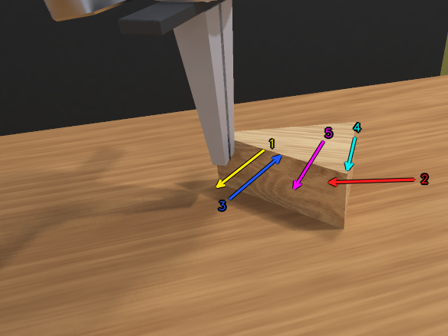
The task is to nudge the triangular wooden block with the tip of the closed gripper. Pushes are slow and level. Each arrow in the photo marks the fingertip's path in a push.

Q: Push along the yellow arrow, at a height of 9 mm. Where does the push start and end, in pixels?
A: From (263, 150) to (217, 186)

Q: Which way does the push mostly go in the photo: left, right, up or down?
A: left

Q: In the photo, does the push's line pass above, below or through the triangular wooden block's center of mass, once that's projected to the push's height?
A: Above it

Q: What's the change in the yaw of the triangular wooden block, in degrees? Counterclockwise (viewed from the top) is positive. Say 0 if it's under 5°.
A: 24
